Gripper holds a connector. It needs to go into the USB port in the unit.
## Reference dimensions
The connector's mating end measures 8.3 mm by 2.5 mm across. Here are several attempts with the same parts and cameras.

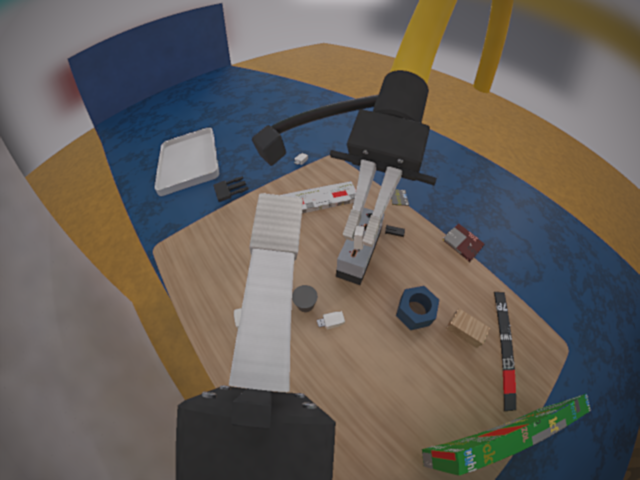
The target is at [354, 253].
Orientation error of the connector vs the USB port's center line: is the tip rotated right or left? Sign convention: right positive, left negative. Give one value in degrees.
5

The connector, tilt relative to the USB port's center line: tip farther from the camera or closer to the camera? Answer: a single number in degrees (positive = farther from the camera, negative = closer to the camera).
-1

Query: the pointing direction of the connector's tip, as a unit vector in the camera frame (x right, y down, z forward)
[0.10, 0.66, 0.75]

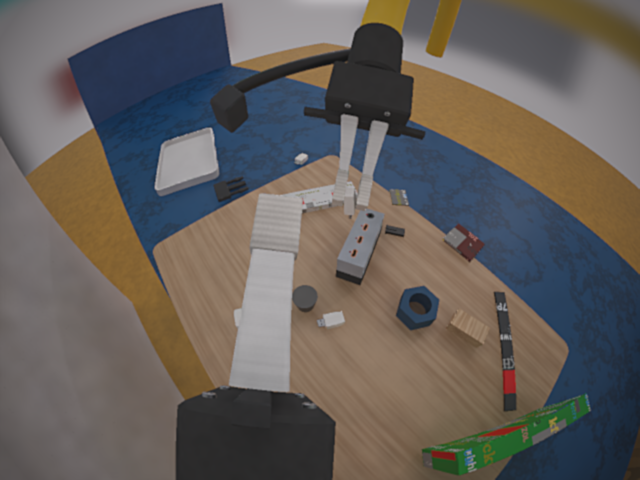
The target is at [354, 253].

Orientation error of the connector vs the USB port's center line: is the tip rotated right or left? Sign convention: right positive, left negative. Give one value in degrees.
6

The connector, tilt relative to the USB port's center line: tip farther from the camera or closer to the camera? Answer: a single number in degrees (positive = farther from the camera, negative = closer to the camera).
-3

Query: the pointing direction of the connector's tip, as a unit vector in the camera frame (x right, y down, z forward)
[0.10, 0.68, 0.73]

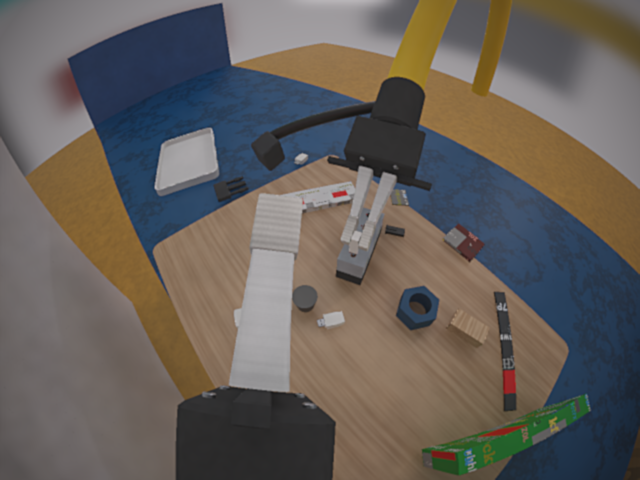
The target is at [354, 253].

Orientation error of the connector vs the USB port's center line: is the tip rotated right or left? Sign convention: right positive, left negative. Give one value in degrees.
0

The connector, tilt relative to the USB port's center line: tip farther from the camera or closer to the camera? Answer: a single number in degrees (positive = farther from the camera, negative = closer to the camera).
0

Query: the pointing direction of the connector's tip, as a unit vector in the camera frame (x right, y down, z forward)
[0.01, 0.63, 0.78]

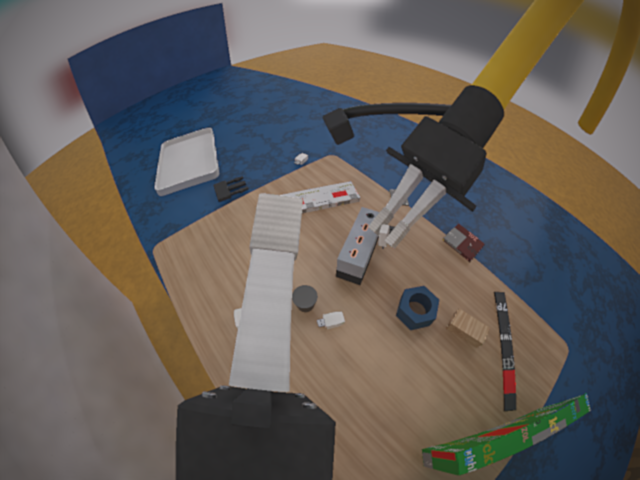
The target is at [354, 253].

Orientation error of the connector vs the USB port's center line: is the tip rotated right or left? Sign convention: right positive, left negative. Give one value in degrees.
7

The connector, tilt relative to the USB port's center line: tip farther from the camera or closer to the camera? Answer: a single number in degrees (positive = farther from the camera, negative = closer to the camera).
-1

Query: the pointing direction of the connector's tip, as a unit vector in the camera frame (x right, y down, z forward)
[0.13, 0.66, 0.74]

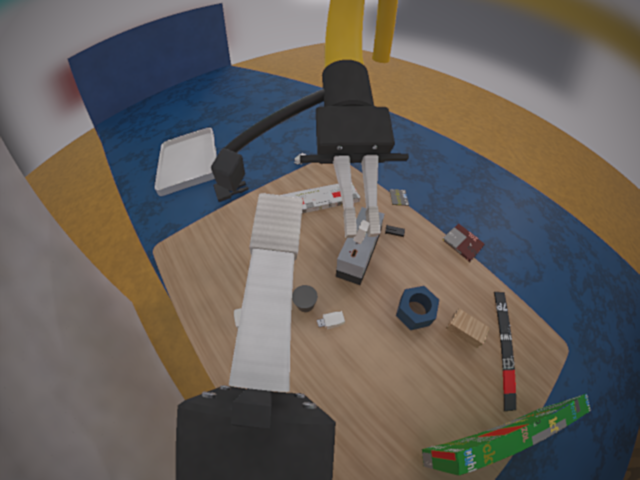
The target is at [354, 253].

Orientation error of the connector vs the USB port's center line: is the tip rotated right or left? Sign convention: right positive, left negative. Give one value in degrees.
-10

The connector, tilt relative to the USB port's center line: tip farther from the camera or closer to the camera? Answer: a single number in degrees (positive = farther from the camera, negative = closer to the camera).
2

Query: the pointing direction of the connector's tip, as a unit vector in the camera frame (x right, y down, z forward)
[-0.15, 0.56, 0.81]

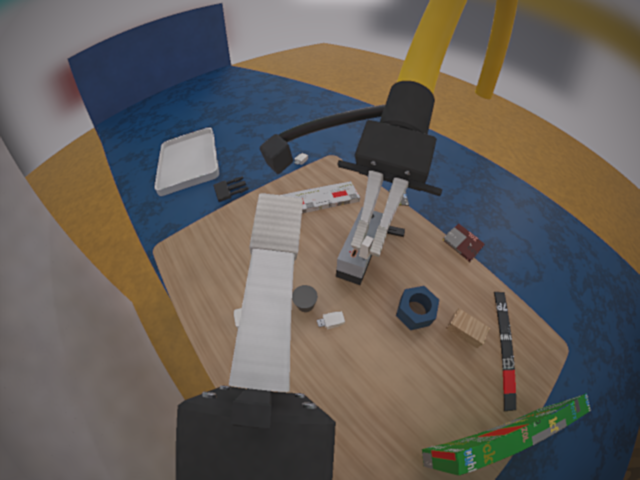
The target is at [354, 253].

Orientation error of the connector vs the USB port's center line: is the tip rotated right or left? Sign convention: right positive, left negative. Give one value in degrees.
1

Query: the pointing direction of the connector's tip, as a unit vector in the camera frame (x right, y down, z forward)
[0.03, 0.63, 0.78]
